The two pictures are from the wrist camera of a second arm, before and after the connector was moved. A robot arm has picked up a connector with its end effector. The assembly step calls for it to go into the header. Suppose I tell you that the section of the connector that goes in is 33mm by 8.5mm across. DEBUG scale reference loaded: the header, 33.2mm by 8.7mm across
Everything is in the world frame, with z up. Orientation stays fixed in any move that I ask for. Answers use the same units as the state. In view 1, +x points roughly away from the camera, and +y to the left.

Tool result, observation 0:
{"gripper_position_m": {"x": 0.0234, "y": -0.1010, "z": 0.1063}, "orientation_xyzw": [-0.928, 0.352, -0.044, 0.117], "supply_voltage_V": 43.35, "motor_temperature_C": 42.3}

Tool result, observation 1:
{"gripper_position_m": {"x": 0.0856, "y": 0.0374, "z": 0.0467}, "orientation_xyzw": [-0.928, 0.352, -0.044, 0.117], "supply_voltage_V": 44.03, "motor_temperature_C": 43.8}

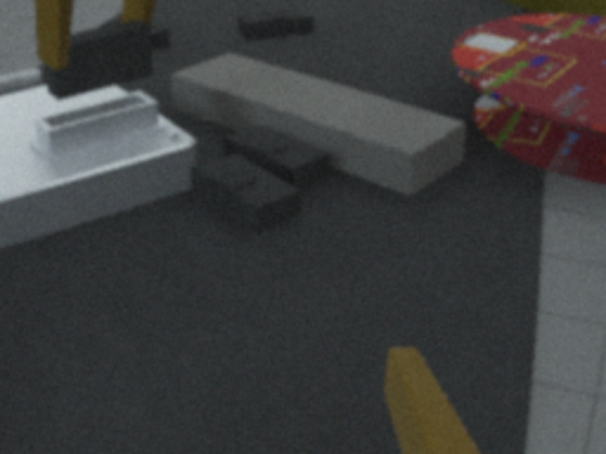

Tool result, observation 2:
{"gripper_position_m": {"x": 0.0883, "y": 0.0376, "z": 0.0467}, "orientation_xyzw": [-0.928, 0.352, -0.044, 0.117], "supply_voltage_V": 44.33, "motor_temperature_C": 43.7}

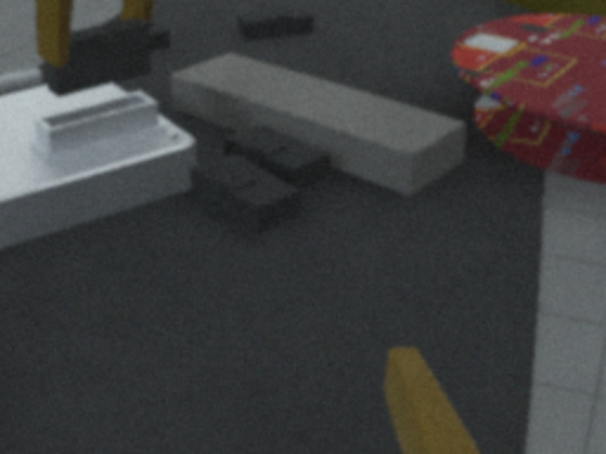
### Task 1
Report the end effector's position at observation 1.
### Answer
{"x": 0.0856, "y": 0.0374, "z": 0.0467}

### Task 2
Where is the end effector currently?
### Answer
{"x": 0.0883, "y": 0.0376, "z": 0.0467}
